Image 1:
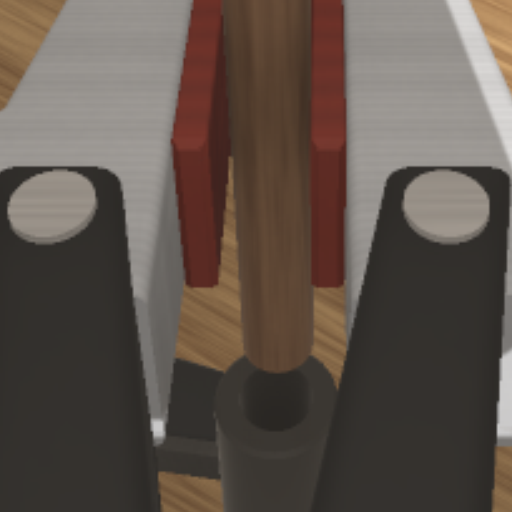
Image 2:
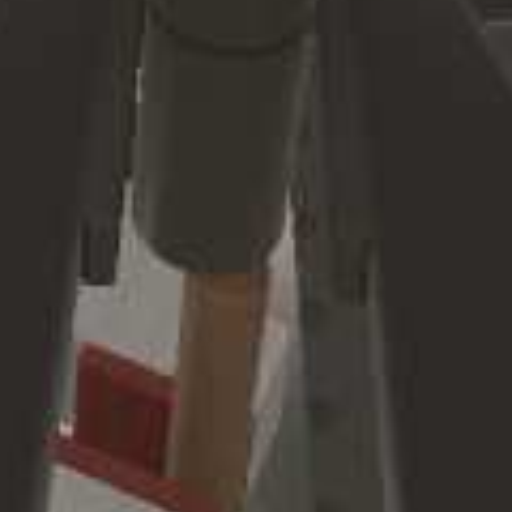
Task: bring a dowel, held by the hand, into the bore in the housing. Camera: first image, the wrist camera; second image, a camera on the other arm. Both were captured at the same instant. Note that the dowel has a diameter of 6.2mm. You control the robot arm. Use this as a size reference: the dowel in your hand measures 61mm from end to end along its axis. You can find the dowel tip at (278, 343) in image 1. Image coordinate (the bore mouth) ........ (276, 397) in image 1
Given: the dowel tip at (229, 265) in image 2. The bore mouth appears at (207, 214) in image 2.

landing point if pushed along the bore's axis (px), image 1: (279, 377)
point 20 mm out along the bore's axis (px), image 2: (189, 384)
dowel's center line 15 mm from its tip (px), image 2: (214, 390)
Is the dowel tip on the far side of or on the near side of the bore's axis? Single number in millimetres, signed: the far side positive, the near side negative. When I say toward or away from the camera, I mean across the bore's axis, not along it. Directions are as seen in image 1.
1.9
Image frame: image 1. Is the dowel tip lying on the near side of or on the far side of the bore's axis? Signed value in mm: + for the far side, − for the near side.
1.9
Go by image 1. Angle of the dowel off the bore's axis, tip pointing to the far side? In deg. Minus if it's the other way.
0.0
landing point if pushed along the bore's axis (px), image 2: (234, 221)
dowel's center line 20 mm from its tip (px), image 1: (272, 182)
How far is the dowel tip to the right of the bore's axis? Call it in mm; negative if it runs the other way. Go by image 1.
0.3
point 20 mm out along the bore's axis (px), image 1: (270, 244)
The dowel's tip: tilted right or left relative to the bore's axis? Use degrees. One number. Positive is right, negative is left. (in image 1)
0.0
